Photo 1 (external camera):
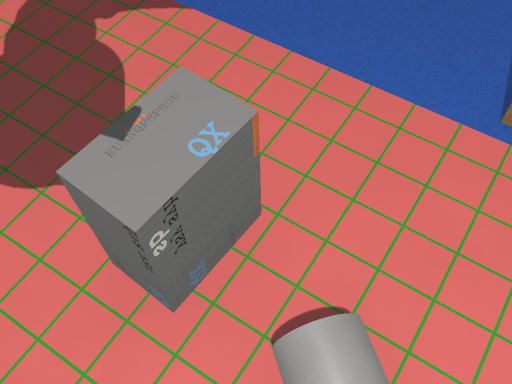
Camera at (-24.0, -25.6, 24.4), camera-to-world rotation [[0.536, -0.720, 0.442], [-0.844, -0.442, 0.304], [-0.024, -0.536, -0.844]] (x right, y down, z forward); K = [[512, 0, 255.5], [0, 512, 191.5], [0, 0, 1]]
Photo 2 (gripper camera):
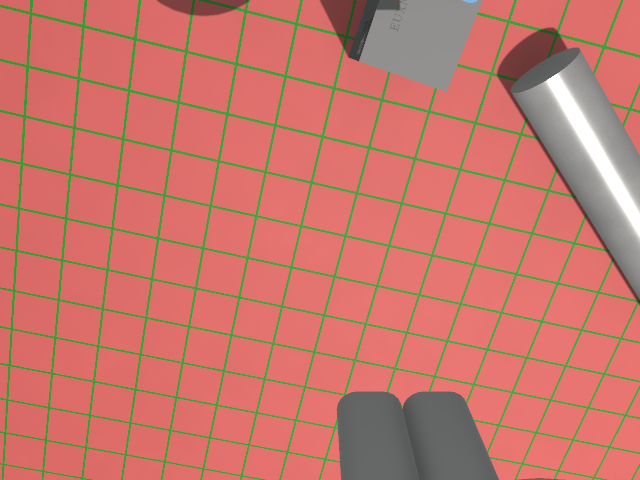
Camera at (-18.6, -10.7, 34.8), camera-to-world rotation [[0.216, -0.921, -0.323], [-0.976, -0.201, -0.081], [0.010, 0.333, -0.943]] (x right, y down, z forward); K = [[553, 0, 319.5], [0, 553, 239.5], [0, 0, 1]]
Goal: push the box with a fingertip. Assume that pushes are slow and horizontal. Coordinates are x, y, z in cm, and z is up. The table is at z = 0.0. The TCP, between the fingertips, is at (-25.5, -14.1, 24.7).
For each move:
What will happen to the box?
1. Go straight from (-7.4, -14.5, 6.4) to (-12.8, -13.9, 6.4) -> It slides, and turns counterclockwise by about 10° (seen from above).
